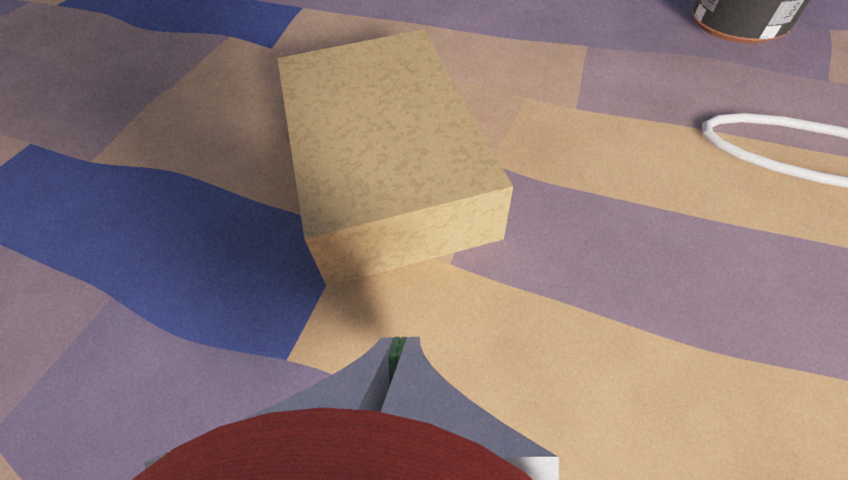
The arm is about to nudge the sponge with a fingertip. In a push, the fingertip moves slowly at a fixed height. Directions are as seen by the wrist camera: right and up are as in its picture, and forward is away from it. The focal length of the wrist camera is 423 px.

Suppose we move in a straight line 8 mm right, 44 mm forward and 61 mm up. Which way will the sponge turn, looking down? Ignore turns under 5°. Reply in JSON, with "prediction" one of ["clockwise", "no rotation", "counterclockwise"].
{"prediction": "counterclockwise"}

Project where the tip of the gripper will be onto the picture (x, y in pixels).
(428, 174)

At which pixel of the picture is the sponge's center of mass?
(381, 141)

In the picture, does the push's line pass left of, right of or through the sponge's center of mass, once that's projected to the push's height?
Right of it

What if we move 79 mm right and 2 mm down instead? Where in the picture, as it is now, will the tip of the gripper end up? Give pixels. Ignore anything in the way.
(677, 372)

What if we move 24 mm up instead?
(402, 281)

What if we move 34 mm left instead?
(281, 364)

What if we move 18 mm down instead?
(402, 427)

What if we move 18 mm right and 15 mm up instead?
(465, 310)
